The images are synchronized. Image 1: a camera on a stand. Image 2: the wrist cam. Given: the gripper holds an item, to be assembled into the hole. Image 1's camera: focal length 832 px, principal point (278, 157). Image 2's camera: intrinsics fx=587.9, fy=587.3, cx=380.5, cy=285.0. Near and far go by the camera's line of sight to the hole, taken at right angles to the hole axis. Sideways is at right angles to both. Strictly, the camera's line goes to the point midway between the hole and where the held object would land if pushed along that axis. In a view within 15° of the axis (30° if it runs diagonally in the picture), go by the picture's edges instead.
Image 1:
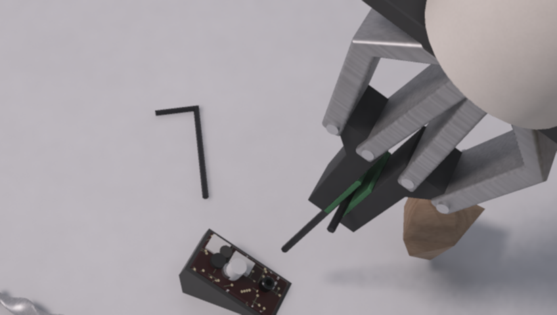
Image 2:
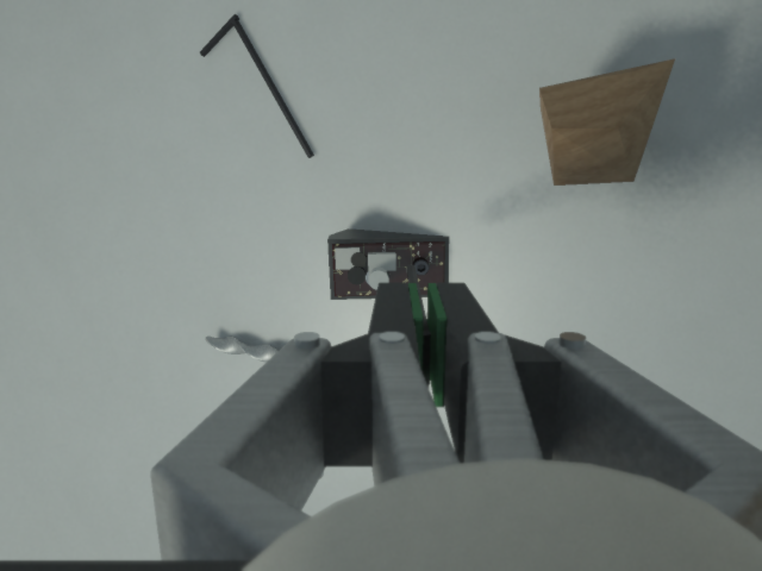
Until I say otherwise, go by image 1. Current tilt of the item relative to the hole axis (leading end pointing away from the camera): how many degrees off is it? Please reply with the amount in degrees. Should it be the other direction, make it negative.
0
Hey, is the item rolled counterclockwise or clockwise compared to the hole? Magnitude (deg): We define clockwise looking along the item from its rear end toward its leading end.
Hard to tell from this view: somewhere between 23° clockwise and 10° counterclockwise. A closer look or another angle would help.
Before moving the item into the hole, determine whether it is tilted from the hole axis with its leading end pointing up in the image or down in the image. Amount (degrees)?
0°
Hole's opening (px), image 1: (268, 282)
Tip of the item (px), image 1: (284, 249)
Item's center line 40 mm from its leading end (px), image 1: (323, 214)
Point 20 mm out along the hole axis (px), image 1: (286, 267)
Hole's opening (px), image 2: (421, 268)
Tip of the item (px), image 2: (410, 268)
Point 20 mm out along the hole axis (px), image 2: (424, 282)
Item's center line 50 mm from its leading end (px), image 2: (419, 315)
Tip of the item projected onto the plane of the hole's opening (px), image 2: (407, 253)
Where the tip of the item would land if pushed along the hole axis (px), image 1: (265, 267)
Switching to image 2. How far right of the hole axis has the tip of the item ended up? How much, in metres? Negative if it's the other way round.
-0.0053
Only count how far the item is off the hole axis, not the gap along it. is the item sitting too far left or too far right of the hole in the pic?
too far left
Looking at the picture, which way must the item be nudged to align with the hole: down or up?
Down
